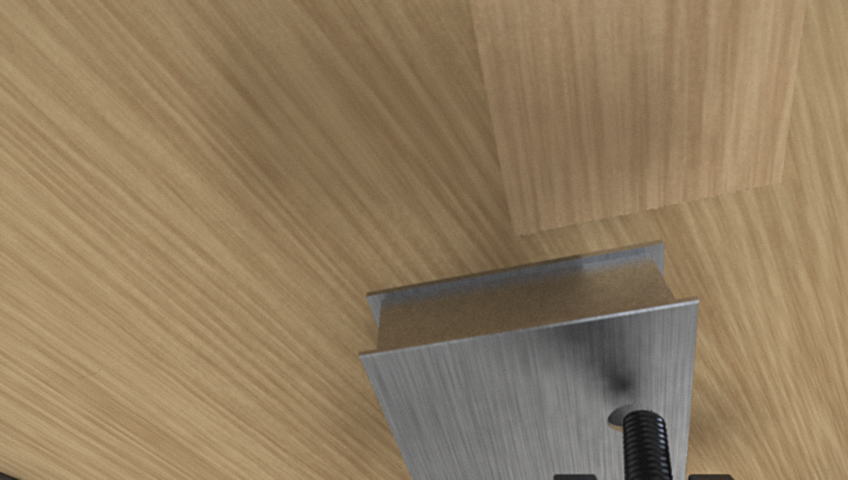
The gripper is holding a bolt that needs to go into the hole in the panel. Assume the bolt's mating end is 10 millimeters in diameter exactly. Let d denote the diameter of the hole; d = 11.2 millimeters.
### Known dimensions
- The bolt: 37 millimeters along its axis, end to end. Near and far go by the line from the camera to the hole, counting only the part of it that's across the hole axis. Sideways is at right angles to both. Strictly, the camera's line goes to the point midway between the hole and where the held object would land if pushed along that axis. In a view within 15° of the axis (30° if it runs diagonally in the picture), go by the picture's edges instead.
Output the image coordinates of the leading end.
(643, 423)
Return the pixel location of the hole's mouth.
(630, 418)
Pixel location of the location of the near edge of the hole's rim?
(625, 405)
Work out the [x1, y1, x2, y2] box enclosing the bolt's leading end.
[622, 408, 665, 437]
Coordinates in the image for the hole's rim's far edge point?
(635, 431)
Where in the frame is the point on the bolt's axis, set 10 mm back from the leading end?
(646, 457)
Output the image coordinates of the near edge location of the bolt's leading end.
(639, 408)
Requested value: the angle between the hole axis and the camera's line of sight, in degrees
56
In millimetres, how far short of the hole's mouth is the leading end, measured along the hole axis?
3.9 mm
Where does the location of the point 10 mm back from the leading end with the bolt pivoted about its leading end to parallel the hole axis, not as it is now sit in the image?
(658, 461)
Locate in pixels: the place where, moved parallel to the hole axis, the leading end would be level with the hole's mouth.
(638, 409)
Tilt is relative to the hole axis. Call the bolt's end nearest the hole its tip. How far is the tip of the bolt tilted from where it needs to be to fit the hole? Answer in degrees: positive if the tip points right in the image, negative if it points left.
+12°
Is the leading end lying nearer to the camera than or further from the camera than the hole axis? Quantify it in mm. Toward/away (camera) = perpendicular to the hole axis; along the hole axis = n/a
2.4 mm nearer
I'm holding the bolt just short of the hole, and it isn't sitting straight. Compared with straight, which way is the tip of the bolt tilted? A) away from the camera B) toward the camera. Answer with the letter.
A
